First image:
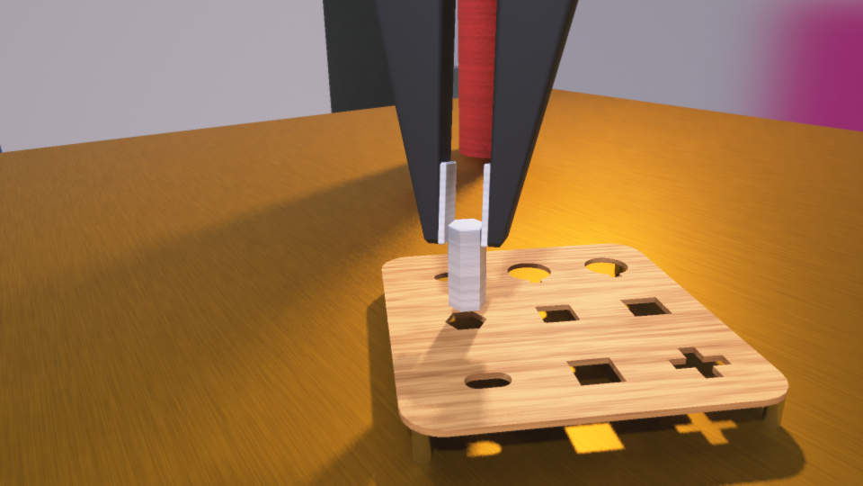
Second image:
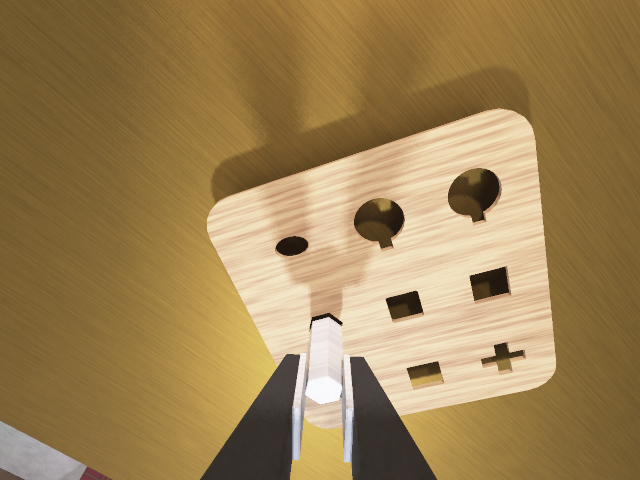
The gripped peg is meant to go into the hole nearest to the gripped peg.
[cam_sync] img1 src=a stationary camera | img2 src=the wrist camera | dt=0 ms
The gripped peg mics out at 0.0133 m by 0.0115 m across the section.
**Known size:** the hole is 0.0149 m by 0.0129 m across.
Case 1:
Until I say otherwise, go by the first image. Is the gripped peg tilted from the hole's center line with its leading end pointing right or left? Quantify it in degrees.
0 degrees
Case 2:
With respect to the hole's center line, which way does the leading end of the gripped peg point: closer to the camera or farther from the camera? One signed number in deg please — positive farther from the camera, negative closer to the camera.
0
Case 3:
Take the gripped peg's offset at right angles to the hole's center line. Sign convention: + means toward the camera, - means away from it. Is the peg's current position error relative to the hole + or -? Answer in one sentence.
The error is -.
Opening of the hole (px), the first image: [465, 320]
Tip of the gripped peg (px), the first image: [467, 304]
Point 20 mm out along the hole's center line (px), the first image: [465, 267]
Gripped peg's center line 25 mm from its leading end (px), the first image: [467, 237]
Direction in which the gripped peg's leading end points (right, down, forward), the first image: [0.02, 0.94, 0.35]
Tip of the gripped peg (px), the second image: [325, 329]
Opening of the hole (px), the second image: [325, 327]
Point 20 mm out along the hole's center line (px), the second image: [324, 363]
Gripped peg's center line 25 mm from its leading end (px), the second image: [324, 379]
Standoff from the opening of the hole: 4.9 mm
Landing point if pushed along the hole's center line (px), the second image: [325, 321]
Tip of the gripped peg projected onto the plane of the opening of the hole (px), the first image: [467, 317]
